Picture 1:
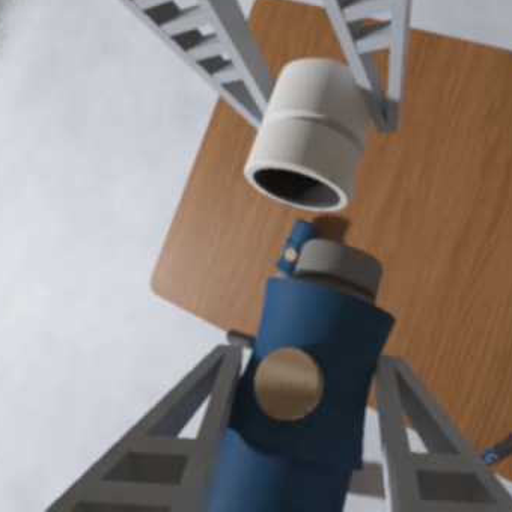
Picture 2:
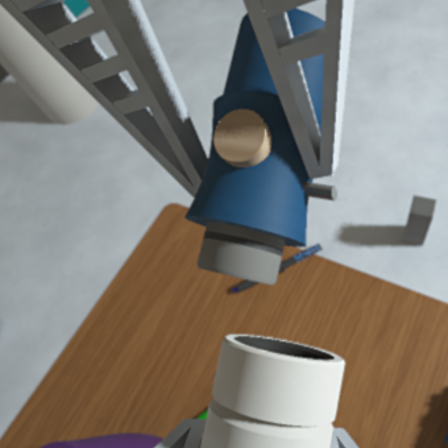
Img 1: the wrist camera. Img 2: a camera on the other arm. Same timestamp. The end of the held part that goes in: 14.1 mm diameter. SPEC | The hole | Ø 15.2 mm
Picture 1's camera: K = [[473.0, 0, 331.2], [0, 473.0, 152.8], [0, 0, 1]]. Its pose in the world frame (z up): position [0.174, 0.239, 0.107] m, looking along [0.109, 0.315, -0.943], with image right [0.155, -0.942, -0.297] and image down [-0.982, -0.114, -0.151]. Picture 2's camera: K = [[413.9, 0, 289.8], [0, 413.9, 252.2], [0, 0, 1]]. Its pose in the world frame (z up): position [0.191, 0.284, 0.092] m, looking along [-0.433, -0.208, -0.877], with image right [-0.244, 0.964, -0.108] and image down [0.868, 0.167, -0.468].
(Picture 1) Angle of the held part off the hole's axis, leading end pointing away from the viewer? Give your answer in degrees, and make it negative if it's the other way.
+0.1
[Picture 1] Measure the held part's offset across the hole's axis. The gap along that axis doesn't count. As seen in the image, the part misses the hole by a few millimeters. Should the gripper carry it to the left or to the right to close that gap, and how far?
To the left, 11.2 mm
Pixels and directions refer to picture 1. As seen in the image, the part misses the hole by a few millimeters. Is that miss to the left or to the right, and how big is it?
To the right, 11.2 mm
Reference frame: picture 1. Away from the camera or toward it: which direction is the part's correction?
Away from the camera.
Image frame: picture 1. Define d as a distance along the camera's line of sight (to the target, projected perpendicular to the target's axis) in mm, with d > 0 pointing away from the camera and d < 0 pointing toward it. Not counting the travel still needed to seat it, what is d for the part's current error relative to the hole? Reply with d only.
-1.9
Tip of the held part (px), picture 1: (343, 255)
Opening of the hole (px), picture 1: (296, 189)
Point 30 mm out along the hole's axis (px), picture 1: (241, 362)
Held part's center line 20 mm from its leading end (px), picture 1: (307, 380)
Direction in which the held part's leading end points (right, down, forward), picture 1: [0.29, -0.85, 0.44]
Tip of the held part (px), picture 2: (236, 276)
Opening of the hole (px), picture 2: (284, 347)
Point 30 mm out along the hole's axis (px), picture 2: (318, 171)
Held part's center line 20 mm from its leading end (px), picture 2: (261, 167)
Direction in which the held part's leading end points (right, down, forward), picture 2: [-0.22, 0.97, -0.07]
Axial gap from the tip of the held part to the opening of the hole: 9.8 mm
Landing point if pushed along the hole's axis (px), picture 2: (224, 332)
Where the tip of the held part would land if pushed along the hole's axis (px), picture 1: (356, 202)
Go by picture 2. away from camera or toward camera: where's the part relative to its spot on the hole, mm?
away from camera, 4.7 mm
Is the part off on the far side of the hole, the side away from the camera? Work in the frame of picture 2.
Yes
